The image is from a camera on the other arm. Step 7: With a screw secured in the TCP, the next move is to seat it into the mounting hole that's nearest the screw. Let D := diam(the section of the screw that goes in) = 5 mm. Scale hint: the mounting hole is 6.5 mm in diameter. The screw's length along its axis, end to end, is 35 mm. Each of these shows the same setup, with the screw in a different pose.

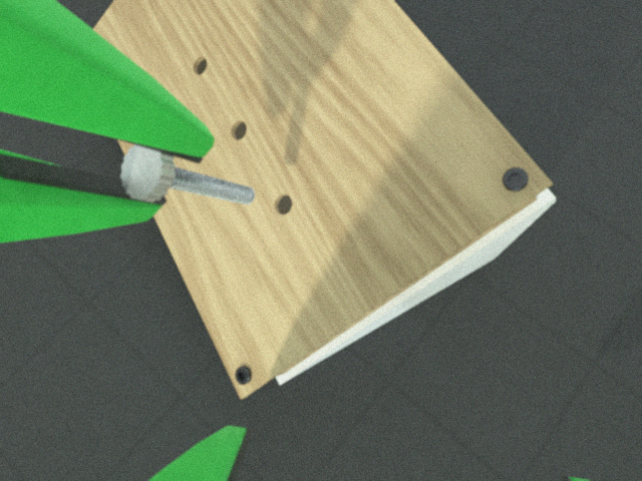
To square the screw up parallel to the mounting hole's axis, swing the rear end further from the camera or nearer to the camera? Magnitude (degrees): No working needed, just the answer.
0°
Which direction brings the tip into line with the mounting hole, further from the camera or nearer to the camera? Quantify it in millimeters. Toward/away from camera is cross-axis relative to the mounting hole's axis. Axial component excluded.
0.0 mm
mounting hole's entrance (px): (283, 204)
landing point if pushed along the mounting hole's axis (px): (283, 204)

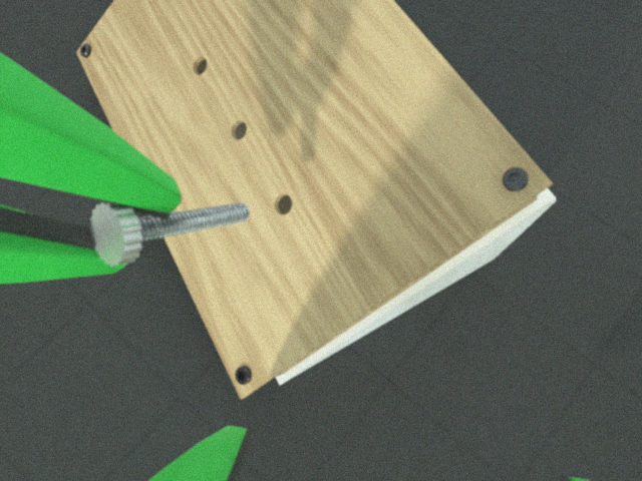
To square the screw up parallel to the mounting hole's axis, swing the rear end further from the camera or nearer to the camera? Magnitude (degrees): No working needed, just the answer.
nearer, 6°
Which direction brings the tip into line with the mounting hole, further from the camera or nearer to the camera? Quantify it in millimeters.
further, 5.8 mm
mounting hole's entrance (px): (283, 204)
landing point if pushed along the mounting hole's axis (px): (296, 222)

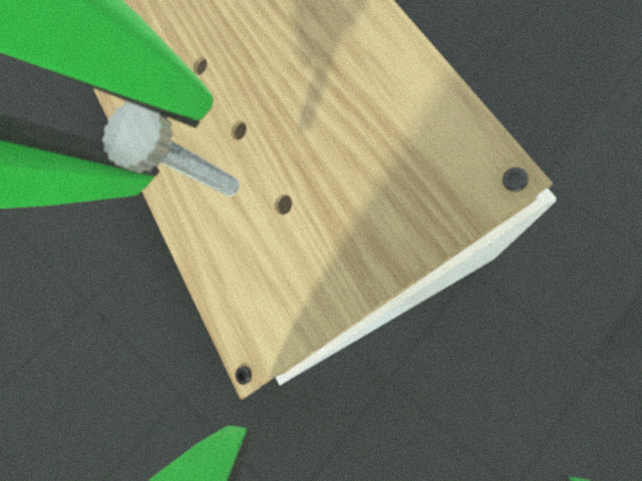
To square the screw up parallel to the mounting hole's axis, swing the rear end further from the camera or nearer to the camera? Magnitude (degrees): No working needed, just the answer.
further, 9°
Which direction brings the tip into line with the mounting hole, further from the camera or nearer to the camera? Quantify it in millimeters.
further, 2.7 mm
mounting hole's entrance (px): (283, 204)
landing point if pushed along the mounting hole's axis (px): (291, 202)

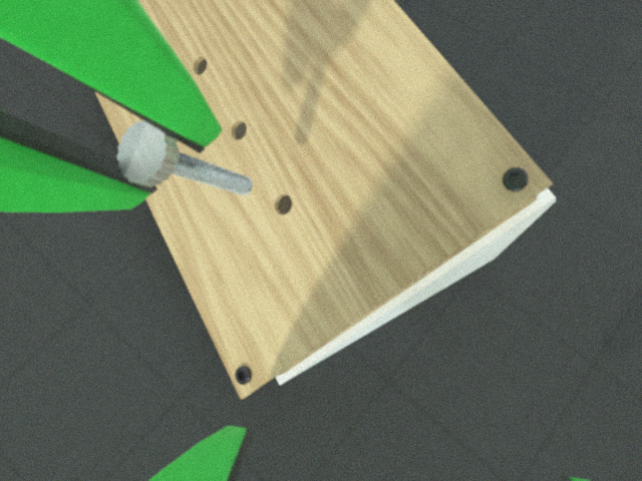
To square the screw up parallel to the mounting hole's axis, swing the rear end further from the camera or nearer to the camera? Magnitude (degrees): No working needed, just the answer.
further, 5°
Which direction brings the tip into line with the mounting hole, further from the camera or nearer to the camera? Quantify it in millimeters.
further, 2.2 mm
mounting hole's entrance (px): (283, 204)
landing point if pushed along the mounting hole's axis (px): (290, 198)

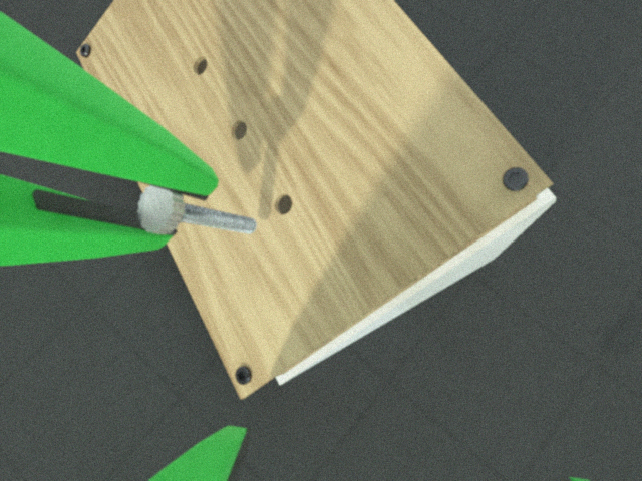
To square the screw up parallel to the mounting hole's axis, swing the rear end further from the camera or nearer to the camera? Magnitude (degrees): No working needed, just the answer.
nearer, 2°
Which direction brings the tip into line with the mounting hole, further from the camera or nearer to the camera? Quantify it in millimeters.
nearer, 6.1 mm
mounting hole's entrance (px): (283, 204)
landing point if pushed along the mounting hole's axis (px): (262, 227)

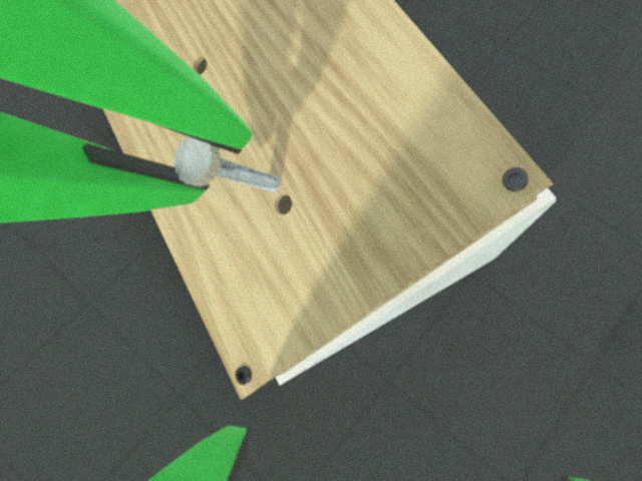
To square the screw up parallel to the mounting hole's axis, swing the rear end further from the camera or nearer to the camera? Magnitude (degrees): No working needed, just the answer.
0°
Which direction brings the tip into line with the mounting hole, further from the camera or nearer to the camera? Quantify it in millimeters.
nearer, 5.1 mm
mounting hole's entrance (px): (283, 204)
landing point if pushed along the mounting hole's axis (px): (274, 184)

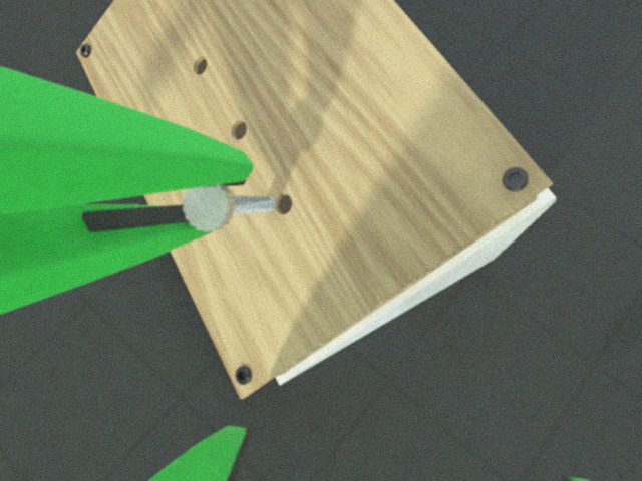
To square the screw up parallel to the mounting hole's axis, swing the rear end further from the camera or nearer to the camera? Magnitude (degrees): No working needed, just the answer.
further, 12°
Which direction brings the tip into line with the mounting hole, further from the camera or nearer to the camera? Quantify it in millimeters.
nearer, 4.0 mm
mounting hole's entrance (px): (283, 204)
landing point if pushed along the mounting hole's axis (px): (271, 205)

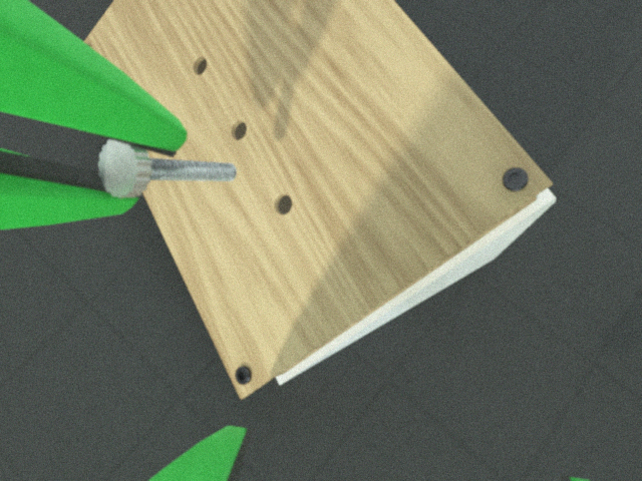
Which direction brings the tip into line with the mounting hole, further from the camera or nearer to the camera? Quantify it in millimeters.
nearer, 6.0 mm
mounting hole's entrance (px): (283, 204)
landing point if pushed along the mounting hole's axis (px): (271, 184)
